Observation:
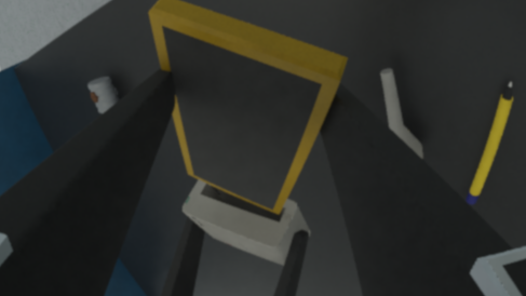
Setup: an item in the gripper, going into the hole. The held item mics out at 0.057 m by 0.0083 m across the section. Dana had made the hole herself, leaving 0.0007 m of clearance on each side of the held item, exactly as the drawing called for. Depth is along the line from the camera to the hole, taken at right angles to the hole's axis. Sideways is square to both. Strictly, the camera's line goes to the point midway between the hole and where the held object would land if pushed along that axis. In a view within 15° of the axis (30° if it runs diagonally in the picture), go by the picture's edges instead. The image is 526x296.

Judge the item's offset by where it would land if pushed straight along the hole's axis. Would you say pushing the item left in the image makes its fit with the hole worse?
No

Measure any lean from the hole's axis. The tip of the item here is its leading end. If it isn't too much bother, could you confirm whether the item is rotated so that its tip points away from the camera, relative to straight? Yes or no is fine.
Yes

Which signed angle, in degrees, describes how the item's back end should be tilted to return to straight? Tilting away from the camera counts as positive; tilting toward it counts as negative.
+18°

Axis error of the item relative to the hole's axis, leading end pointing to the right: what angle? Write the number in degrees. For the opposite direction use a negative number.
-11

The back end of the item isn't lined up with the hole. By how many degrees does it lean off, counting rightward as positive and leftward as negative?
+11°

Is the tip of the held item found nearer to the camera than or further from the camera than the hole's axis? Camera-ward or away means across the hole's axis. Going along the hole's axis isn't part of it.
Nearer

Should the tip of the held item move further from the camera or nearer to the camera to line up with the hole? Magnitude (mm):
3.9 mm further

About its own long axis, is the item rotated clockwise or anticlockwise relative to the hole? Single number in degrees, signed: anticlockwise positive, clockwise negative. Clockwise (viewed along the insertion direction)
1

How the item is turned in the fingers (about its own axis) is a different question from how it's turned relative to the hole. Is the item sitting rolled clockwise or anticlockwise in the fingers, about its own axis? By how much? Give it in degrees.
22° clockwise

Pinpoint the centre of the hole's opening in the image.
(240, 201)

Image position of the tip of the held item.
(235, 189)

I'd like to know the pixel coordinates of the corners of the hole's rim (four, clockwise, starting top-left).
(207, 182), (286, 208), (279, 222), (200, 194)

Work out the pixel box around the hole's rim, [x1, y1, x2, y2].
[200, 182, 286, 222]

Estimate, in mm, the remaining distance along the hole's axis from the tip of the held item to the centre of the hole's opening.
21.3 mm

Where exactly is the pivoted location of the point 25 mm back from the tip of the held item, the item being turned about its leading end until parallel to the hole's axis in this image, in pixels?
(220, 169)

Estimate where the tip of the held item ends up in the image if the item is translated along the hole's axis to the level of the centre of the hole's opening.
(246, 203)

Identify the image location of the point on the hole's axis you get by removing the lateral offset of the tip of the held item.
(229, 186)

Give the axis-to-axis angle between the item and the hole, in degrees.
21
